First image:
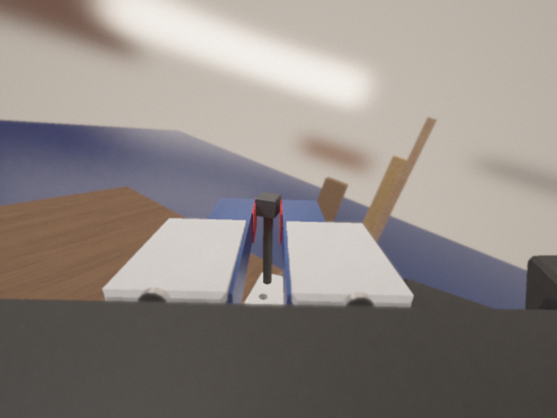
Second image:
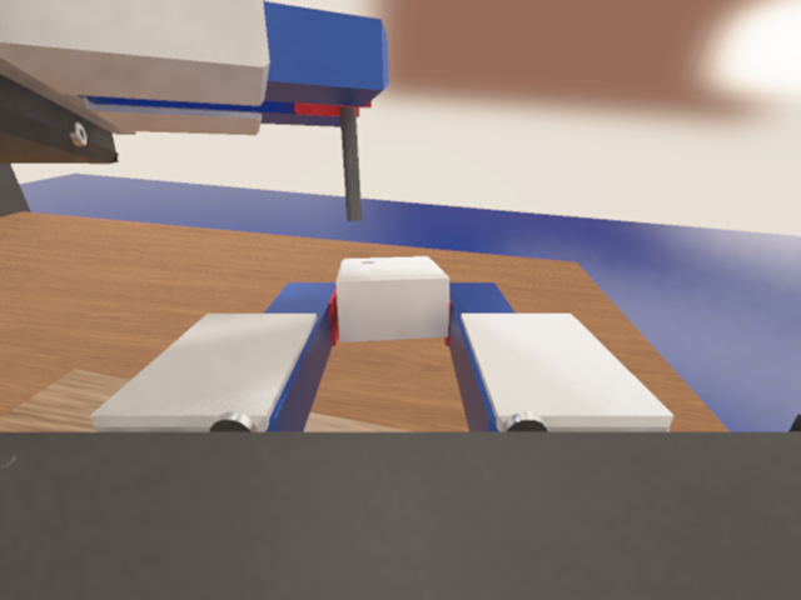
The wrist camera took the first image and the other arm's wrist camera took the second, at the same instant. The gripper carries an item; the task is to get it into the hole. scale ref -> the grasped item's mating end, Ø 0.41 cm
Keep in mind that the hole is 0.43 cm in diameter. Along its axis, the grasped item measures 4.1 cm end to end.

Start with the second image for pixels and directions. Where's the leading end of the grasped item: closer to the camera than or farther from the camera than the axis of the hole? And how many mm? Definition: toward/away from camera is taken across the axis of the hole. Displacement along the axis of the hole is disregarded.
Closer, 2.5 mm
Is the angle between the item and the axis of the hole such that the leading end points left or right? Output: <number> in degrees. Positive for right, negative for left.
1
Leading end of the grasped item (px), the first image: (267,281)
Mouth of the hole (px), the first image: (263,296)
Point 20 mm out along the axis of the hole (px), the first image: (264,260)
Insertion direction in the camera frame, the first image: [-0.05, 0.93, 0.37]
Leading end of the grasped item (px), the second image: (354,221)
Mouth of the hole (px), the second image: (367,262)
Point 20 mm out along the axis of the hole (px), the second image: (364,187)
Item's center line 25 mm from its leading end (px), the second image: (348,116)
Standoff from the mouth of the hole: 11.5 mm
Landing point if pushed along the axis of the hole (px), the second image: (356,264)
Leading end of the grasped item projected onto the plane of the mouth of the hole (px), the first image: (266,301)
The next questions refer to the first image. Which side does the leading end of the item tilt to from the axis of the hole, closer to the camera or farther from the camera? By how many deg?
0°
